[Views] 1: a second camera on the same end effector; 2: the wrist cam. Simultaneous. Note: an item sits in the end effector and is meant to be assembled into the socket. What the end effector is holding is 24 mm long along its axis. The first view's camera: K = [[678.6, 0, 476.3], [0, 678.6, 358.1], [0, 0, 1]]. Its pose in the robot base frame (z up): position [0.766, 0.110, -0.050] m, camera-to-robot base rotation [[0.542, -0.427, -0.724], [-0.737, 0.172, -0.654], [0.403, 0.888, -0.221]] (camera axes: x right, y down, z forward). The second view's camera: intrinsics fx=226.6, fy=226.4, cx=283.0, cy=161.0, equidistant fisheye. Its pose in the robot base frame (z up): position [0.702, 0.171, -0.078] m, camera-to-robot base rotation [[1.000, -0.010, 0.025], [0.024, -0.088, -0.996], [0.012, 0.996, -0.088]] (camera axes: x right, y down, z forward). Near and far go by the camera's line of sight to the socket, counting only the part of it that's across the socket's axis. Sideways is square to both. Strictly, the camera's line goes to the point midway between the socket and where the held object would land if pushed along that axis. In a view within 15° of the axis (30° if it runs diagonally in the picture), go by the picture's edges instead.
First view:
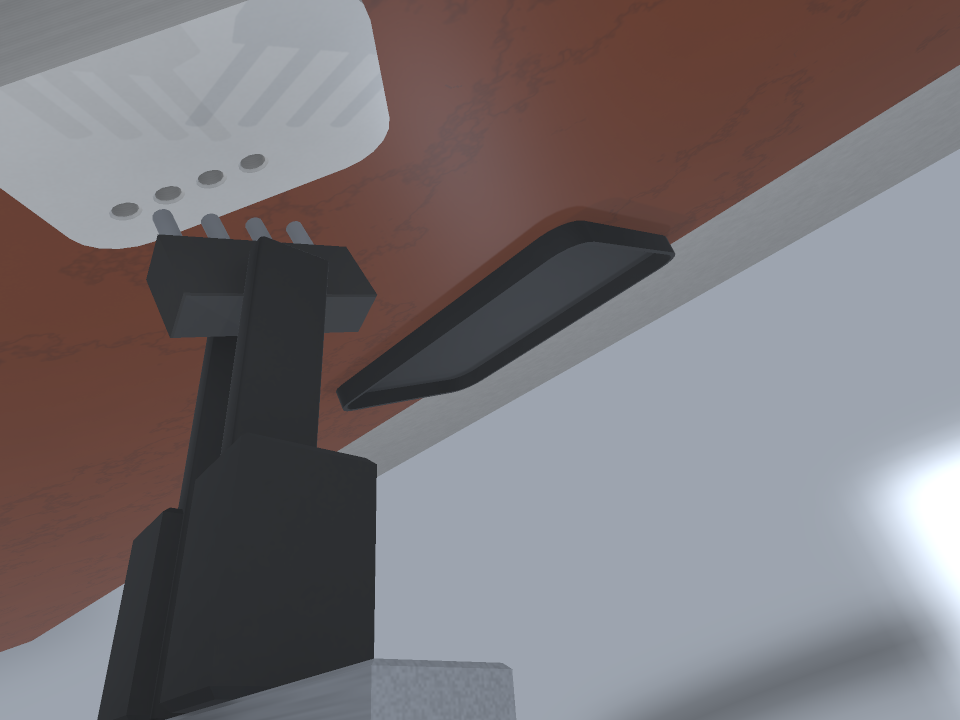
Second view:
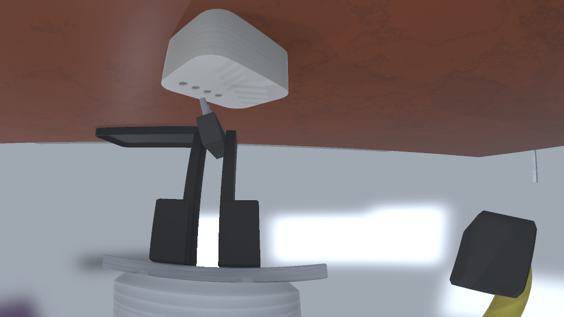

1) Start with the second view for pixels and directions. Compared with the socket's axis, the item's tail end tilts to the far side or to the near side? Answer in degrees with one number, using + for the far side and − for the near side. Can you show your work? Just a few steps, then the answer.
If it were straight, the item would be seen about 72° from end-on
It's seen about 63° from end-on
Its tail end leans 72 - 63 = 9° to the near side, so its leading end points to the far side
Final answer: -9
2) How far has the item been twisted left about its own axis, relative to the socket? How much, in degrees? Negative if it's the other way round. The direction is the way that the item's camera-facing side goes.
-41
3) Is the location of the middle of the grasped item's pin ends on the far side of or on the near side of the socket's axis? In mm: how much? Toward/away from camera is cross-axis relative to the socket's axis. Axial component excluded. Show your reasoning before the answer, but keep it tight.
The second view: leading end at [207, 108], socket at [202, 90]
The first view: leading end at [232, 222], socket at [190, 187]
Let g be the gap along the axis, d the offset away from the second view's camera, and s the offset to the right in the second view
s ≈ 3.8 mm
In the second view it looks 9.9 mm out along the axis: 0.92 g + 0.38 d - 0.01 s = 9.9
In the first view it looks 4.6 mm across the axis (right is positive): 0.72 d + 0.69 s = 4.6
Solving: g = 9.7 mm, d = 2.7 mm
Final answer: 2.7 mm to the far side
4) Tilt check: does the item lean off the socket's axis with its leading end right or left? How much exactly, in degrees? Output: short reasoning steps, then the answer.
Leading end at [207, 108]
20 mm back along its center line: [216, 142]
If it were straight, that would be at [205, 145]
The difference has a component of 10.6 px right
At about 1.91 px/mm, that's 10.6 / 1.91 = 5.5 mm
Its tail end leans asin(5.5 / 20) = 16° that way, so its leading end points left
Final answer: 16° left
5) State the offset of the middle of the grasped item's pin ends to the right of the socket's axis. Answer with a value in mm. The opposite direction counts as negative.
3.8
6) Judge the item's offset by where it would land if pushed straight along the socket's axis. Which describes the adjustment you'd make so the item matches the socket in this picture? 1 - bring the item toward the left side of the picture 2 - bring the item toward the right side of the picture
1
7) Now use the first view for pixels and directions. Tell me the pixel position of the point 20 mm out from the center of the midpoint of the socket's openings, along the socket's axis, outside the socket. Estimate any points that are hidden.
[226, 283]
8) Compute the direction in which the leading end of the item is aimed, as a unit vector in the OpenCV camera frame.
[-0.51, -0.72, 0.48]
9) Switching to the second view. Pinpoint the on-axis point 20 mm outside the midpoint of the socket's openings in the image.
[199, 126]
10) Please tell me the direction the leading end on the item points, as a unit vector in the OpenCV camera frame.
[-0.33, -0.93, 0.14]
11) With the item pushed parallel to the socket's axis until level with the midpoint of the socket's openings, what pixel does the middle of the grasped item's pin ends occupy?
[208, 92]
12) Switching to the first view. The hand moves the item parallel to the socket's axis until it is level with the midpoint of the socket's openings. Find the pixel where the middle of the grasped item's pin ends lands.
[215, 178]
